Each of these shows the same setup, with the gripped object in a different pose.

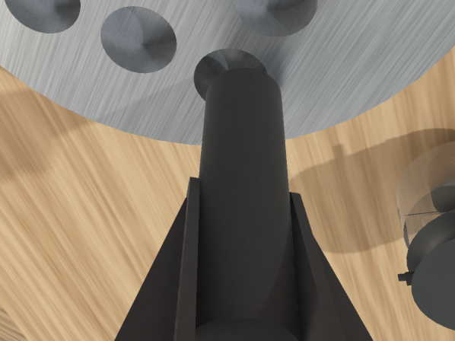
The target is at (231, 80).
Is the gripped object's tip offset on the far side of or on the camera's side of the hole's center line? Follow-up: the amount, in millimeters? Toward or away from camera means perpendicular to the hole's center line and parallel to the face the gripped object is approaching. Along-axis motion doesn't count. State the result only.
far side, 2.6 mm
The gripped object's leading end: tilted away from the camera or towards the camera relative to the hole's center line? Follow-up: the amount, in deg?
towards, 0.6°
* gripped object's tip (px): (243, 98)

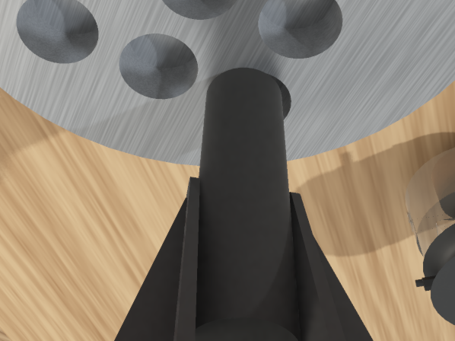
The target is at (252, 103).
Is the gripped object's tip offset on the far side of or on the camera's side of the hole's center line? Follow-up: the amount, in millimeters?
camera's side, 1.8 mm
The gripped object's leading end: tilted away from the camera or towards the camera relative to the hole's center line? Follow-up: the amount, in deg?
0.0°
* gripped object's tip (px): (243, 98)

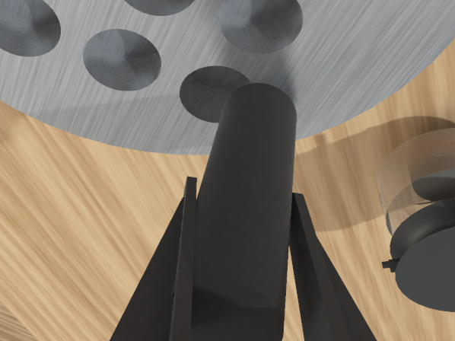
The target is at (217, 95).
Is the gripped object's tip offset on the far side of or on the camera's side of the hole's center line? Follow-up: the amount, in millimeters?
far side, 5.5 mm
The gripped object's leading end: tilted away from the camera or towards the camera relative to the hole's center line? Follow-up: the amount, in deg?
away, 13.7°
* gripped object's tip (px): (259, 116)

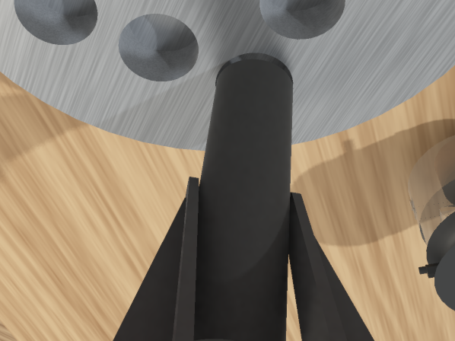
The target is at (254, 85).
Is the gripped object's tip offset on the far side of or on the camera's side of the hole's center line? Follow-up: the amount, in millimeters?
camera's side, 0.1 mm
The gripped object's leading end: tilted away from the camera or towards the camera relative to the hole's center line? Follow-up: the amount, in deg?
towards, 6.7°
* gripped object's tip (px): (254, 88)

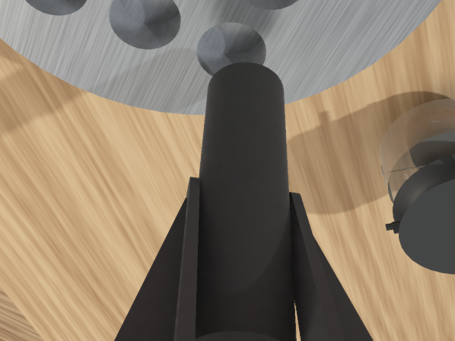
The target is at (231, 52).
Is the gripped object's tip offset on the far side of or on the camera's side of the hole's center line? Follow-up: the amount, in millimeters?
camera's side, 1.2 mm
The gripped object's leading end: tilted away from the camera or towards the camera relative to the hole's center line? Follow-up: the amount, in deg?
towards, 4.1°
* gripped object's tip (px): (245, 92)

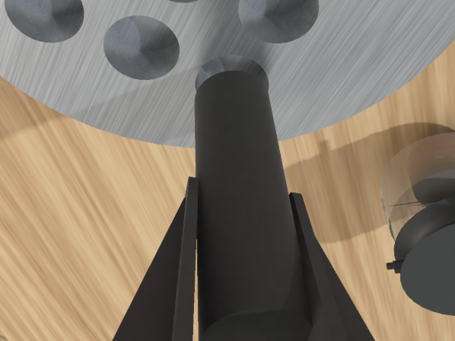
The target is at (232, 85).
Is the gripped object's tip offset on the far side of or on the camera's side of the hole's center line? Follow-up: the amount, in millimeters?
0.0 mm
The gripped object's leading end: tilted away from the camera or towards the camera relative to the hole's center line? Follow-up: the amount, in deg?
away, 2.3°
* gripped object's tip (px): (231, 102)

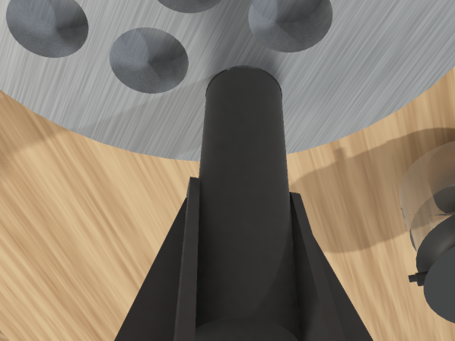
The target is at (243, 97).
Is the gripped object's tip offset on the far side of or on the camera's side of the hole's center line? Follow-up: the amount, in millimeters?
0.0 mm
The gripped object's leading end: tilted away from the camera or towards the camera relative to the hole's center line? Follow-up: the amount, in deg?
0.0°
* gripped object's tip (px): (243, 98)

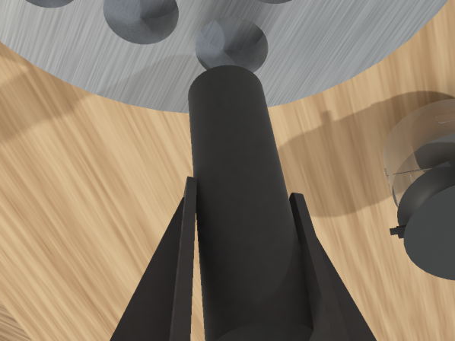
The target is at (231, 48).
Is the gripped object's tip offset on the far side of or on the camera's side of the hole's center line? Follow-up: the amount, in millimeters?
far side, 6.8 mm
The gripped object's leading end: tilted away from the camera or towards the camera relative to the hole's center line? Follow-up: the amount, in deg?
towards, 1.3°
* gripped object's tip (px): (225, 95)
